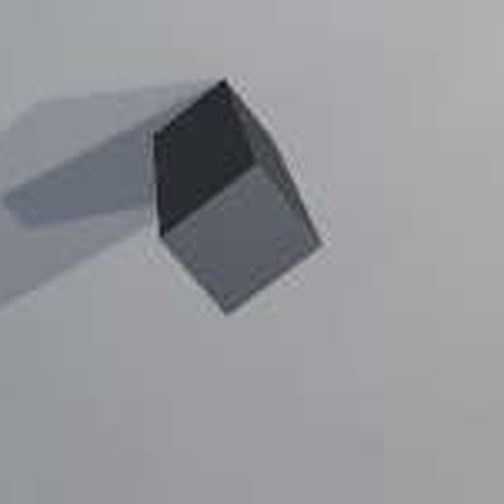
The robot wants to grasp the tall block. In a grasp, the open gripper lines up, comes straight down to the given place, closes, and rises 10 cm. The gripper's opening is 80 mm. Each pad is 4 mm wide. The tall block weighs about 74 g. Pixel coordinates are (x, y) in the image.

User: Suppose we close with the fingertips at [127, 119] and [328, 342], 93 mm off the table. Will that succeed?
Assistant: Yes.
